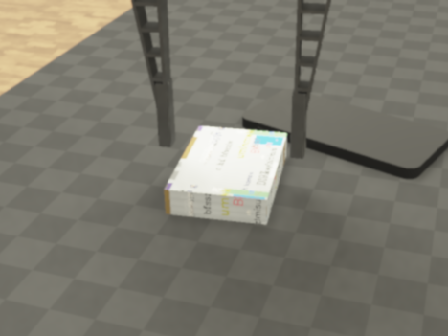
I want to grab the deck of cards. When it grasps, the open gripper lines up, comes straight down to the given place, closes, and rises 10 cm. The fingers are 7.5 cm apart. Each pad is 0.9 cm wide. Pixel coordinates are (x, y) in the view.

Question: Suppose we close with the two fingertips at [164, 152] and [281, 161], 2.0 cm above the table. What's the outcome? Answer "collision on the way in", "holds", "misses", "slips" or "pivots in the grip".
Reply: misses
